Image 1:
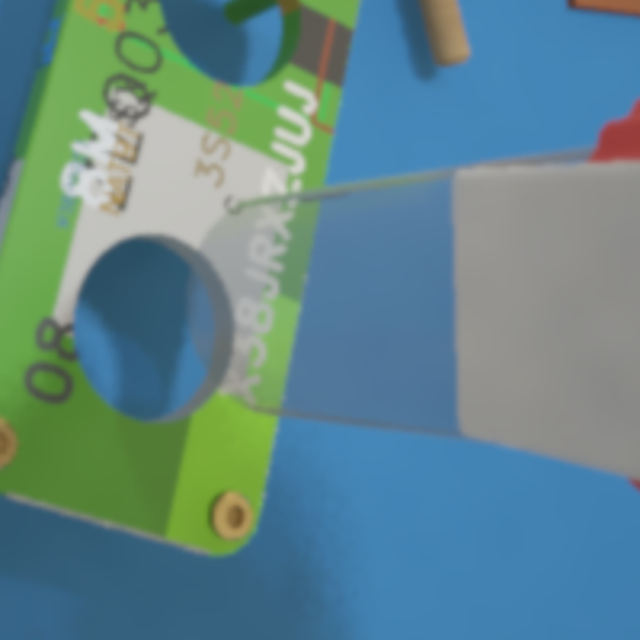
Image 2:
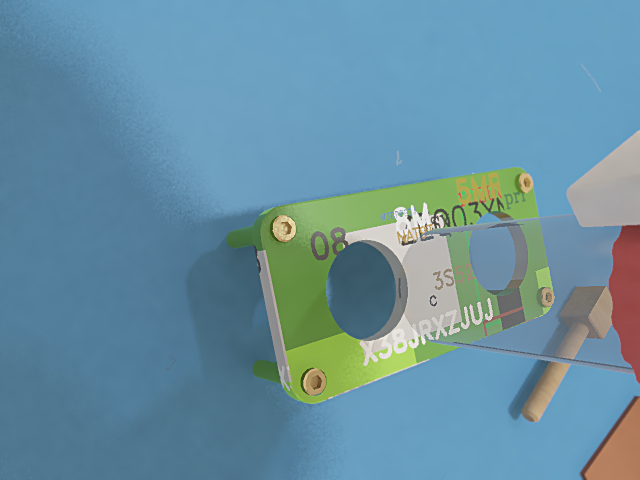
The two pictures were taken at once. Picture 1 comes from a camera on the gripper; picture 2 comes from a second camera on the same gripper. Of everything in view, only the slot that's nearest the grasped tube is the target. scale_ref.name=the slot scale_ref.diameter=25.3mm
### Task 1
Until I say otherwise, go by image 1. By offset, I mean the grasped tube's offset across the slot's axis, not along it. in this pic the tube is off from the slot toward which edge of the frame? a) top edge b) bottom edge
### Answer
a
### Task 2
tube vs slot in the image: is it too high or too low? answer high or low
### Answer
high
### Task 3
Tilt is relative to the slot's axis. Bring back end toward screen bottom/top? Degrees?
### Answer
Toward screen top, 3°
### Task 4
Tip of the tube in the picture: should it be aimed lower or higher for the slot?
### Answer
lower
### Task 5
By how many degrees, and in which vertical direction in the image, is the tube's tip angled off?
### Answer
3° up
